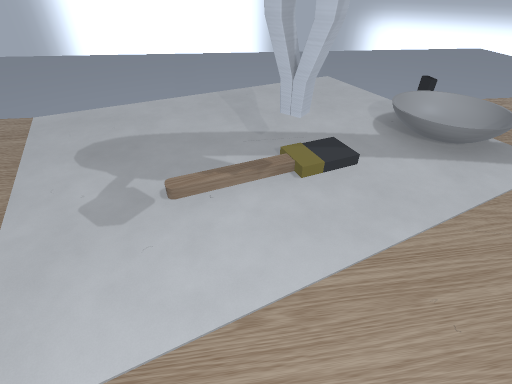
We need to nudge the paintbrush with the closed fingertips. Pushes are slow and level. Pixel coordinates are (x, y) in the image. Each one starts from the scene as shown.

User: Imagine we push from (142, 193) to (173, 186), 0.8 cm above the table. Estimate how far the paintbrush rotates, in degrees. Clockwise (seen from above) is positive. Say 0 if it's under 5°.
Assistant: 0

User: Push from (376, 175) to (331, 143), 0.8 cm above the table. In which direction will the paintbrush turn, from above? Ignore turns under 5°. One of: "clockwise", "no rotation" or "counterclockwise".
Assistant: counterclockwise

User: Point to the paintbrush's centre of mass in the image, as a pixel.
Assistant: (284, 163)
